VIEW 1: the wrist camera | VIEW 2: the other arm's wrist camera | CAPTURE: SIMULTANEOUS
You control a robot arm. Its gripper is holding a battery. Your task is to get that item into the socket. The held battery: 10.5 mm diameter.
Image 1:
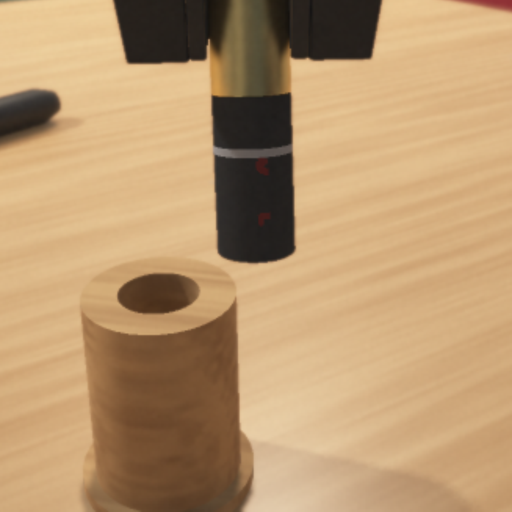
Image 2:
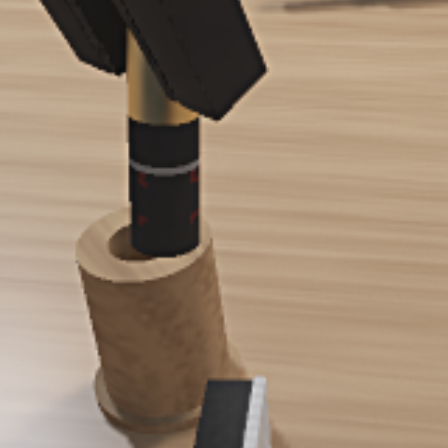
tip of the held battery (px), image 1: [256, 253]
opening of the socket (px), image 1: [158, 292]
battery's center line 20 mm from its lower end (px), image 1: [251, 104]
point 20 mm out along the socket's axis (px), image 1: [150, 162]
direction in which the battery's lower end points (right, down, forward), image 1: [0.04, 0.99, 0.16]
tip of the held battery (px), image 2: [165, 243]
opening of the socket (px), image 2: [143, 240]
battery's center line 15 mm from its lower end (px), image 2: [164, 153]
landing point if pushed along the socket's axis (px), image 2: [173, 289]
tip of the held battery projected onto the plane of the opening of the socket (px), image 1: [257, 311]
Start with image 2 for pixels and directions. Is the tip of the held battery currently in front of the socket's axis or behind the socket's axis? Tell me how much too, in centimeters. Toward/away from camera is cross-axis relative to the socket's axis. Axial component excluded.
1.5 cm in front
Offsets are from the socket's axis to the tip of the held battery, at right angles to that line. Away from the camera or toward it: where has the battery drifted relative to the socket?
Toward it
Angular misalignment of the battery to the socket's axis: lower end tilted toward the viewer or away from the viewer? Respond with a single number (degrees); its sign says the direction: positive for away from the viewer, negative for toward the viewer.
-6.7
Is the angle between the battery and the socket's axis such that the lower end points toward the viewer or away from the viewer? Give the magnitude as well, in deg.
6.7 deg toward
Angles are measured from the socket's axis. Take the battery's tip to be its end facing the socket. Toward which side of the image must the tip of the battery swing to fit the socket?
Right
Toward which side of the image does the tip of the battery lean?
Left
